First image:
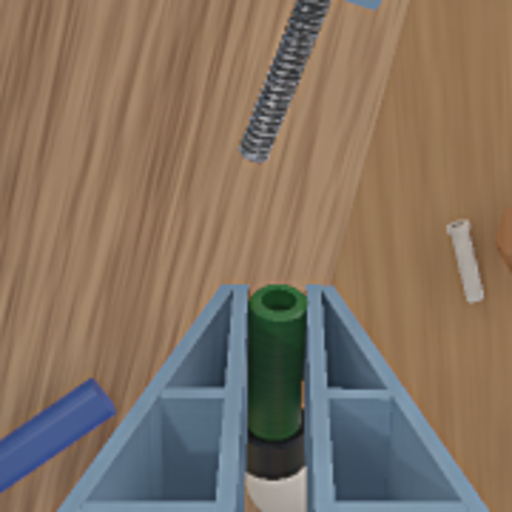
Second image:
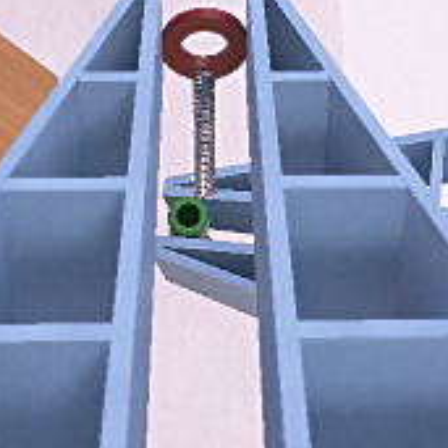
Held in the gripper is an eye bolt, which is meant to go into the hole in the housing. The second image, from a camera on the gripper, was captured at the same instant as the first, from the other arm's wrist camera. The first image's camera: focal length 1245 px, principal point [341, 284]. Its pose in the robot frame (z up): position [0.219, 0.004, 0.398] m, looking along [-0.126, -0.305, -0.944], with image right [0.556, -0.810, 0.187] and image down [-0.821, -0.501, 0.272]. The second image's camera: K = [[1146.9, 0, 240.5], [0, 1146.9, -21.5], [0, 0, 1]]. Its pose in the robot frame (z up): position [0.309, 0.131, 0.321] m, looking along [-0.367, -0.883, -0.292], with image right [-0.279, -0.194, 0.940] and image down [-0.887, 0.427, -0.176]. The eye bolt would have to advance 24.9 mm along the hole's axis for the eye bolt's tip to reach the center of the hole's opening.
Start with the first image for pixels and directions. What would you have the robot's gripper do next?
Tilt the eye bolt's back end 18° left and 4° to the near side, pivoting on its leading end. Move the eye bolt 4 mm right and 4 mm to the far side. Then slide it straight in.
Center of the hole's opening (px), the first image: [278, 300]
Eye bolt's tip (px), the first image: [252, 154]
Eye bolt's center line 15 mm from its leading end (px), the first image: [296, 44]
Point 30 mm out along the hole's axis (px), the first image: [287, 102]
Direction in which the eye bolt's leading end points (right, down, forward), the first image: [-0.37, 0.78, 0.51]
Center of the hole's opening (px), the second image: [188, 215]
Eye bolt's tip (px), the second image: [204, 191]
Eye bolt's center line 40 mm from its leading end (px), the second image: [204, 17]
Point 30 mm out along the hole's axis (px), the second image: [187, 154]
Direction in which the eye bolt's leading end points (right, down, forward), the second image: [-0.02, 0.76, 0.65]
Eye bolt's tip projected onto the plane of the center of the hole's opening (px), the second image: [204, 238]
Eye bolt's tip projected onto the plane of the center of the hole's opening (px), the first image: [248, 316]
